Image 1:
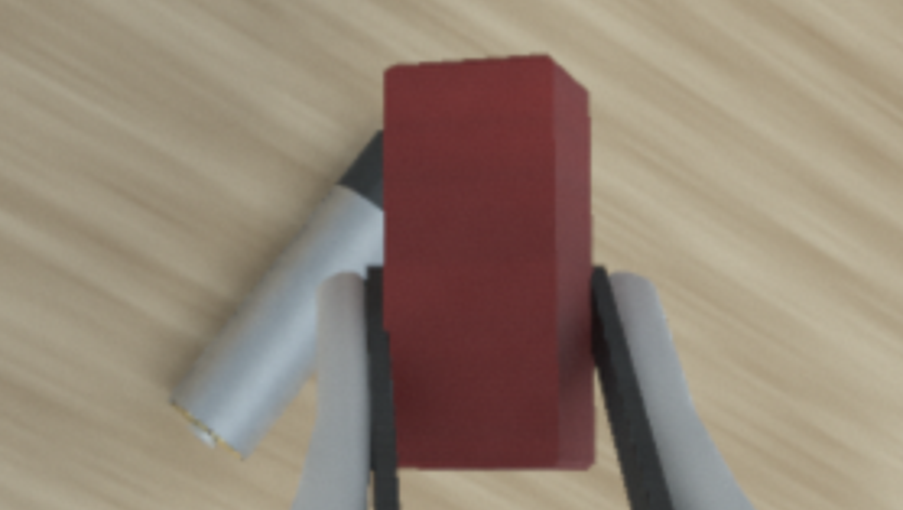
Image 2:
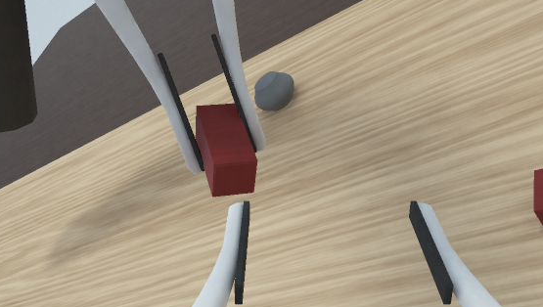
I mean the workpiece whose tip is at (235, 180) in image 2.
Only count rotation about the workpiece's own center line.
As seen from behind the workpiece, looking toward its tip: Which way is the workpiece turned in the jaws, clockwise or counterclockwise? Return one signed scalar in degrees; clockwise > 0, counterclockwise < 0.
-19
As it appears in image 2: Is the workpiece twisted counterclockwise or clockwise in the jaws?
clockwise
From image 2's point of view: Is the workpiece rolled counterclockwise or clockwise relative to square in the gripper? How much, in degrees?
19 deg clockwise
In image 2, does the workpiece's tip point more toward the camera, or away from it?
toward
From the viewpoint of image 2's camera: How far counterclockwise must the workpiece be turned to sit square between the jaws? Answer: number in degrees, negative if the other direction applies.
19
